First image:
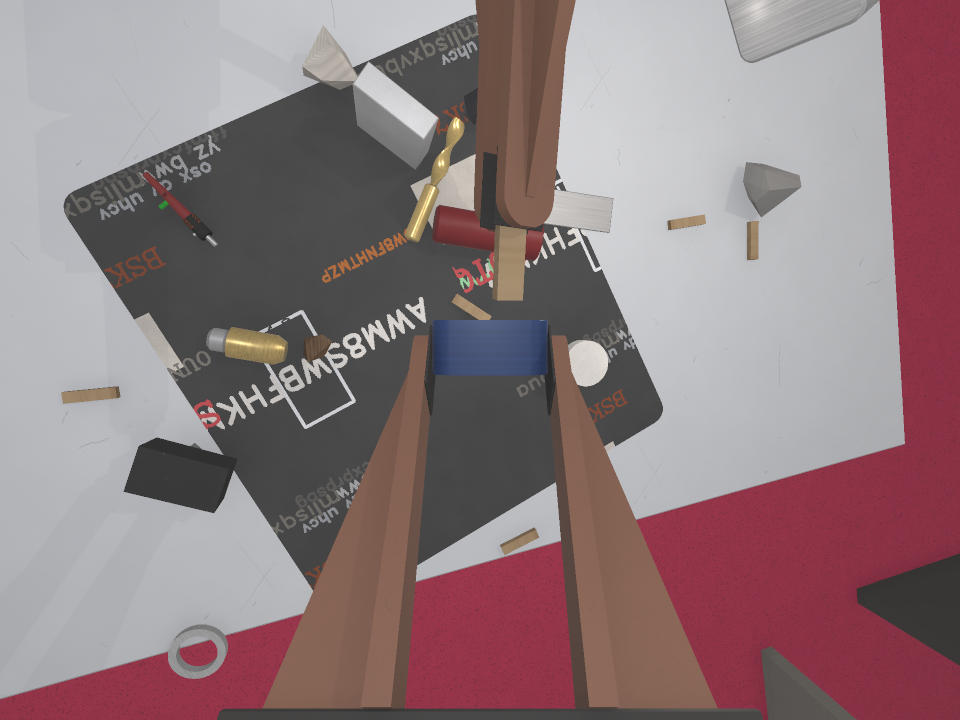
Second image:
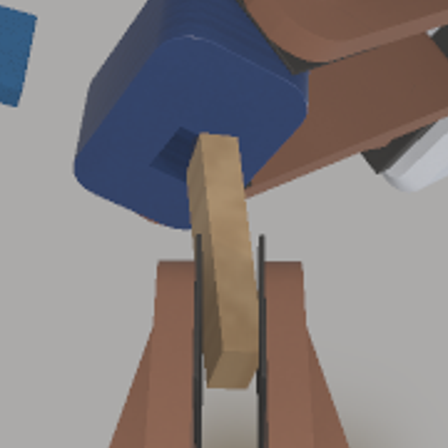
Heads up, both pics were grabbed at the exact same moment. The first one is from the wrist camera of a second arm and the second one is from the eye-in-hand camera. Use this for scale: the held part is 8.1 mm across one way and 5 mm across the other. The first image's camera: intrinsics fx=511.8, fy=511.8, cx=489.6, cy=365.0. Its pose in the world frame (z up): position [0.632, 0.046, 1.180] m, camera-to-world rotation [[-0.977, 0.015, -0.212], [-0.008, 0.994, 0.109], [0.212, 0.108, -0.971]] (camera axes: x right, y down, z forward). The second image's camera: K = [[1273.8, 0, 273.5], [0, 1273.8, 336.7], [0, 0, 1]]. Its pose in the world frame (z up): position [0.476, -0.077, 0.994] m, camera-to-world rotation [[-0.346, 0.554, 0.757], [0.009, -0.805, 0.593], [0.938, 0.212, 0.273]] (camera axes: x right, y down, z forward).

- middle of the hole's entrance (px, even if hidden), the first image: (481, 320)
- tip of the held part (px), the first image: (507, 299)
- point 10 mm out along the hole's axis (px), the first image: (481, 287)
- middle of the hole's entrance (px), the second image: (183, 155)
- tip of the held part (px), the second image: (211, 155)
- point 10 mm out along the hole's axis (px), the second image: (177, 207)
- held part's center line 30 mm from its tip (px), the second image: (232, 341)
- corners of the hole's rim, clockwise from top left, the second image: (180, 126), (219, 145), (186, 183), (148, 165)
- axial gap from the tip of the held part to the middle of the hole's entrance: 6 mm
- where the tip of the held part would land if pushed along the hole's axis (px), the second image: (214, 122)
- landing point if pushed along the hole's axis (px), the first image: (507, 320)
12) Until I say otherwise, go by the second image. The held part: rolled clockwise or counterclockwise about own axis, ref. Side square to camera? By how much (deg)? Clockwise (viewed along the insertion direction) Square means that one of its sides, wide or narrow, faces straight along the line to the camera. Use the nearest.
clockwise, 18°
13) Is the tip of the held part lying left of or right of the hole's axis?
right
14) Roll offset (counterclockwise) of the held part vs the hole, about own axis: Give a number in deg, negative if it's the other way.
16
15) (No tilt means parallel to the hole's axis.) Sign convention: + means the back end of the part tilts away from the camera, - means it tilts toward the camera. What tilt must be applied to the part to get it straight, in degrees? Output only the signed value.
-2
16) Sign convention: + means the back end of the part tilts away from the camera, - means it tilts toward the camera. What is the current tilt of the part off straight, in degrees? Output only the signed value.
+2
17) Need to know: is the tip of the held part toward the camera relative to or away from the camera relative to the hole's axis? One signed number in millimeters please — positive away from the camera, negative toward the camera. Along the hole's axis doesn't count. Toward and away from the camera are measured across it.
-7
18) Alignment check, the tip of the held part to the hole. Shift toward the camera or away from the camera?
away
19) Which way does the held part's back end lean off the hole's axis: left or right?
right
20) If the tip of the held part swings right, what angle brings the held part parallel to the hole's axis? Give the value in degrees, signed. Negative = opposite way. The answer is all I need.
9
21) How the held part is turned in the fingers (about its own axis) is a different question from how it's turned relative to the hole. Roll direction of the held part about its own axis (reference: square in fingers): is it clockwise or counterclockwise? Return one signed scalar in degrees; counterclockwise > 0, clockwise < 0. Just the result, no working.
-14
